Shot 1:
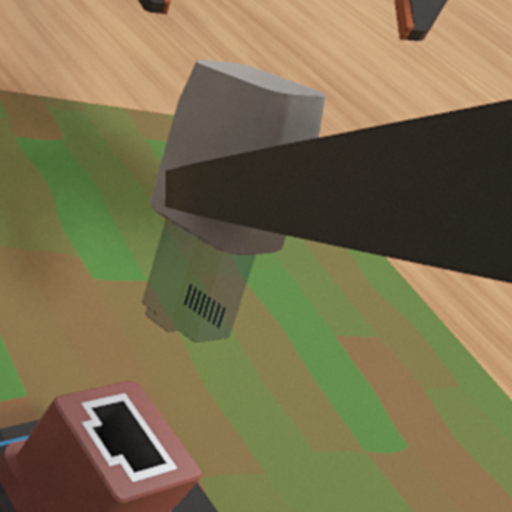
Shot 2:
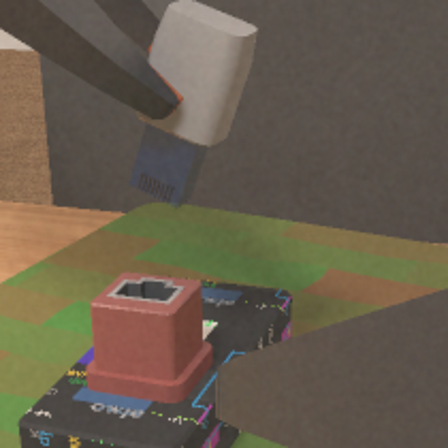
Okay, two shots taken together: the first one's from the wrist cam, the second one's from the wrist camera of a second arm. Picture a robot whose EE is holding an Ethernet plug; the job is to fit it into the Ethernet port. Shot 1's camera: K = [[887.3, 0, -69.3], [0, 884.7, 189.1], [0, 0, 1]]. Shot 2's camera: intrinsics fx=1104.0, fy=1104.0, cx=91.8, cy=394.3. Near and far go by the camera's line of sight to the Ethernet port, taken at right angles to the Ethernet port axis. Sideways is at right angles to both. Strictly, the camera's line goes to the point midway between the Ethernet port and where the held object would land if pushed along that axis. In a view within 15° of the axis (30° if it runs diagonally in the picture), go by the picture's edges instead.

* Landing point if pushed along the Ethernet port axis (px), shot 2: (163, 293)
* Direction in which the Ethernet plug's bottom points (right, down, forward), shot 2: [-0.23, 0.78, 0.58]
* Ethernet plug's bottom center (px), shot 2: (159, 192)
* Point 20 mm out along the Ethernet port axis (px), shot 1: (191, 354)
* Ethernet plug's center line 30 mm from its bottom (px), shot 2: (202, 53)
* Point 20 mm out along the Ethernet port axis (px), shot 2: (142, 203)
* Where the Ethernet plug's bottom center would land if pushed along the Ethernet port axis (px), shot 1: (114, 414)
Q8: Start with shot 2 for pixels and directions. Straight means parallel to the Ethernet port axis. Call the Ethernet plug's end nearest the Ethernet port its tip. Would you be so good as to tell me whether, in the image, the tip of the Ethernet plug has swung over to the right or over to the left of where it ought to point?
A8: It has swung 18° over to the left.
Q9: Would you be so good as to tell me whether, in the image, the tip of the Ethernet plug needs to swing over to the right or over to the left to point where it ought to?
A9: It needs to swing 18° over to the right.
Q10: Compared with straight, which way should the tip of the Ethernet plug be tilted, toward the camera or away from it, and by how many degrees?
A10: Toward the camera, 8°
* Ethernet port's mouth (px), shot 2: (146, 291)
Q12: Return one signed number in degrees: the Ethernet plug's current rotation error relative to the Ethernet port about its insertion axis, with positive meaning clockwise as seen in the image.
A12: 4
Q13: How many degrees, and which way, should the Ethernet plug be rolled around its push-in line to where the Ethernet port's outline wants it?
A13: 4° counterclockwise.
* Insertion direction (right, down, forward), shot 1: [-0.33, 0.75, 0.58]
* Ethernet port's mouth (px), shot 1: (128, 435)
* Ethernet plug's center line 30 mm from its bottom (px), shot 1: (243, 127)
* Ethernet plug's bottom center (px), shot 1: (183, 321)
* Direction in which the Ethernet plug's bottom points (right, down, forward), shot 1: [-0.17, 0.92, 0.34]
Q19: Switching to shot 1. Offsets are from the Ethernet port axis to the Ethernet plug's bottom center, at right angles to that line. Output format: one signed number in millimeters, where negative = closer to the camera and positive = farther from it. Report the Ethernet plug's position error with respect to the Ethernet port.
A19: 1.8
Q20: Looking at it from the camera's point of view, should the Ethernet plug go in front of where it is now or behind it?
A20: front
